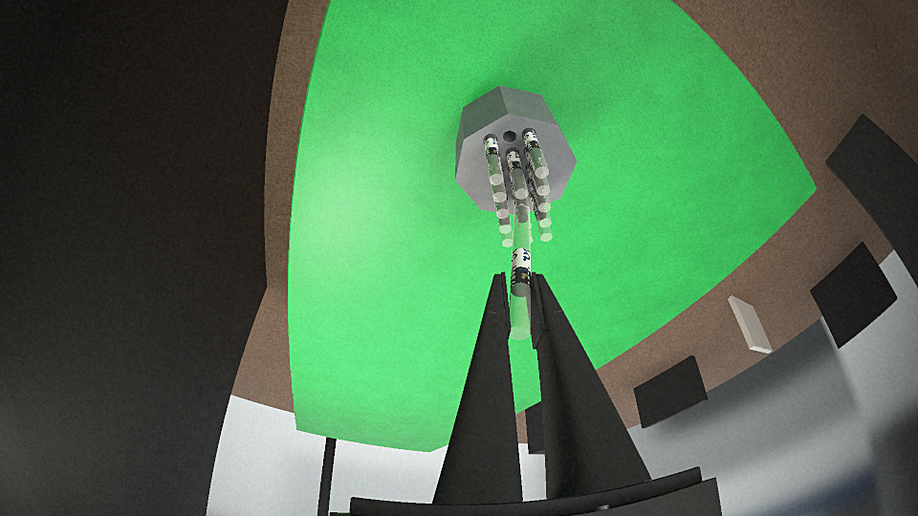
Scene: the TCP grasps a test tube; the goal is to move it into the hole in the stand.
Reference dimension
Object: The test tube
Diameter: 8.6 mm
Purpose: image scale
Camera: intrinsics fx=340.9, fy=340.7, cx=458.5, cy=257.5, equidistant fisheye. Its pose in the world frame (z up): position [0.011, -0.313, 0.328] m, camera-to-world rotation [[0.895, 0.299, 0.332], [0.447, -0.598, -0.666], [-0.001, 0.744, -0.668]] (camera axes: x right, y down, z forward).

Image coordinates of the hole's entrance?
(509, 137)
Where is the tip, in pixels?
(521, 205)
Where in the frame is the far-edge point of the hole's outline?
(510, 142)
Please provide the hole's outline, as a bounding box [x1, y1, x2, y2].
[503, 131, 516, 142]
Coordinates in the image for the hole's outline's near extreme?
(508, 131)
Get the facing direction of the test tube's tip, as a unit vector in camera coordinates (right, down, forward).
[0.15, -0.64, 0.75]
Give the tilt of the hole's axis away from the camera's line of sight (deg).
29°
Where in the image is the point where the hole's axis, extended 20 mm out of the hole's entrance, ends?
(513, 150)
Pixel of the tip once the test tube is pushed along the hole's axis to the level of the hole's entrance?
(508, 146)
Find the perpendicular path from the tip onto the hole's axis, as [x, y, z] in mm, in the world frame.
[-3.2, 6.9, 0.0]
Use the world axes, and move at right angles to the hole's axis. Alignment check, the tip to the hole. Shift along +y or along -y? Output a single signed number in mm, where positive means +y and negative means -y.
6.9
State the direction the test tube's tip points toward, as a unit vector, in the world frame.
[0.19, -0.05, -0.98]
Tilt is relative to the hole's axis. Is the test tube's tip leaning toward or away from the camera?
It's leaning away from the camera.
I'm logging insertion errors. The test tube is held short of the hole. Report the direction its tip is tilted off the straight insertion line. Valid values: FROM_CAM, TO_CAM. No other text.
FROM_CAM
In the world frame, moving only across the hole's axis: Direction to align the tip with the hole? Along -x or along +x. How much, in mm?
-x, 3.2 mm
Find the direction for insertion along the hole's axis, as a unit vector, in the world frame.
[0.00, 0.00, -1.00]
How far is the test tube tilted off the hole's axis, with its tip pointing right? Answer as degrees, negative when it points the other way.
6
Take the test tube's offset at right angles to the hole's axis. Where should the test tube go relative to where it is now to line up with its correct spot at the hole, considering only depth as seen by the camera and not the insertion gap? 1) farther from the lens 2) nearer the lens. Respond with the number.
2
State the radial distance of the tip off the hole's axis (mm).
7.6 mm
